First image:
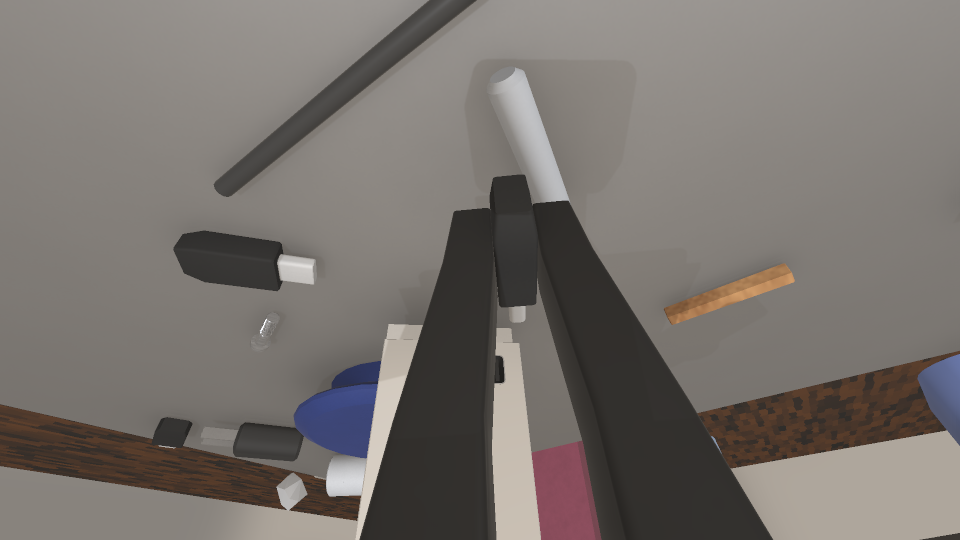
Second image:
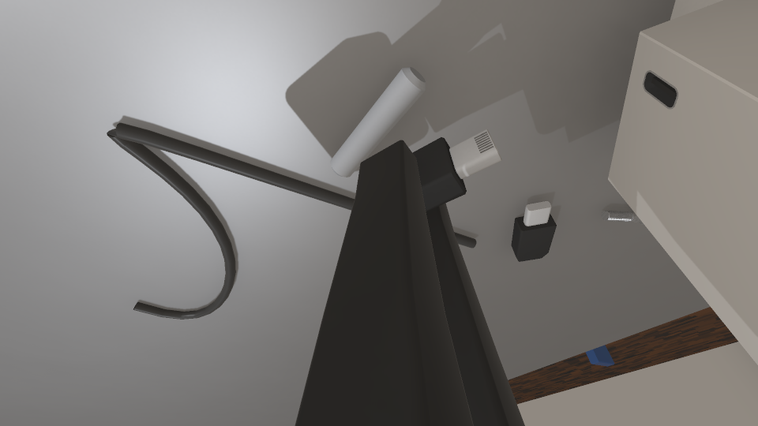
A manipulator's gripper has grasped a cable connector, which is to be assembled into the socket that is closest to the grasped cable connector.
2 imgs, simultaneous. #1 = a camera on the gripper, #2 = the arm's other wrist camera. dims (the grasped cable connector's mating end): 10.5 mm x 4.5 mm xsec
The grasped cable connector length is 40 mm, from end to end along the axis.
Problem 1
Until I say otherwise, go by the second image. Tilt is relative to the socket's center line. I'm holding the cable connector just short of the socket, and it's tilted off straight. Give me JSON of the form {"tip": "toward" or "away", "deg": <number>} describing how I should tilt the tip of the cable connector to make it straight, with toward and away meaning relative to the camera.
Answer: {"tip": "away", "deg": 8}

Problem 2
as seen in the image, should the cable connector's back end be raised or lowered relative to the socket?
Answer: it should be raised.
